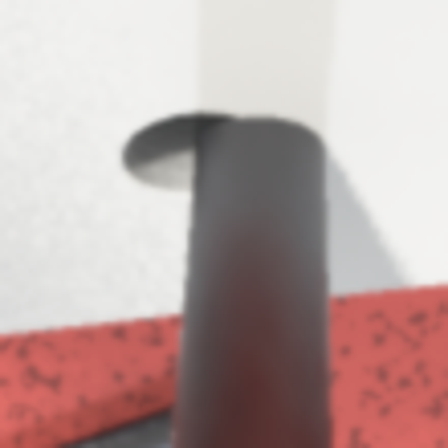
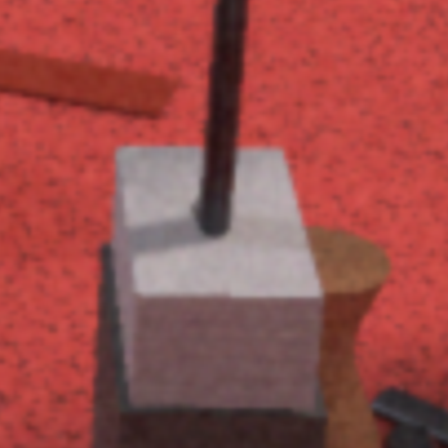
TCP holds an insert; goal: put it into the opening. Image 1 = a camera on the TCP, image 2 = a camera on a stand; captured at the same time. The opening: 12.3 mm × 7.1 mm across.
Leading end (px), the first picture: (260, 147)
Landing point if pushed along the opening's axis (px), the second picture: (214, 226)
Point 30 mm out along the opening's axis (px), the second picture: (221, 53)
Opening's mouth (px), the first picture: (192, 153)
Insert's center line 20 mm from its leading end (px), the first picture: (257, 265)

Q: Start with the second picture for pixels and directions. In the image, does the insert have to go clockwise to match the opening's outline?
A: No.

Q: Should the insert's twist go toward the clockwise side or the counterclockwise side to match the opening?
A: counterclockwise
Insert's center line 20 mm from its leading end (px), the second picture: (222, 118)
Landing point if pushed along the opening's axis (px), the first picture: (260, 145)
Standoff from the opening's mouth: 0.2 mm

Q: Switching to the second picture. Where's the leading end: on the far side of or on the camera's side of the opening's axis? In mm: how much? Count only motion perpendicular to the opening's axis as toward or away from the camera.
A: 5.7 mm to the camera's side

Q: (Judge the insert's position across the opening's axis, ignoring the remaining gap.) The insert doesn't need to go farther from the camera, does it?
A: Yes, it does.
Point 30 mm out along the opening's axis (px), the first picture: (184, 344)
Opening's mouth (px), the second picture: (211, 211)
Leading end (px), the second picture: (214, 225)
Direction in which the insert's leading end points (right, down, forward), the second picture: [-0.05, 0.96, 0.26]
